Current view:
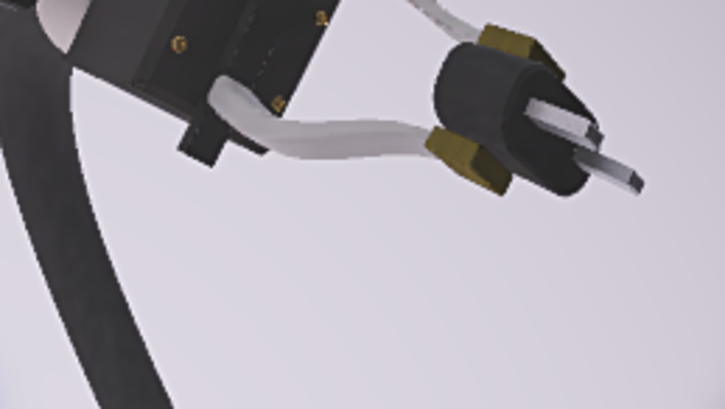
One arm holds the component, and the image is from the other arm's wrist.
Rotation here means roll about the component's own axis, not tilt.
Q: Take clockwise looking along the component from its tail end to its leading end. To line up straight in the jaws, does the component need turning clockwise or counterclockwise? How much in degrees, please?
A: Counterclockwise, 3.9 degrees
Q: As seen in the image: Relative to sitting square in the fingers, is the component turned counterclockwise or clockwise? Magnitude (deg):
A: Counterclockwise, 3.9 degrees
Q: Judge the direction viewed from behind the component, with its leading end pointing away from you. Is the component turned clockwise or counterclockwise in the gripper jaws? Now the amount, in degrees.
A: Clockwise, 3.9 degrees
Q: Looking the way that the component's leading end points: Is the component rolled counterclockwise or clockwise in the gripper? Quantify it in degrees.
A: Clockwise, 3.9 degrees
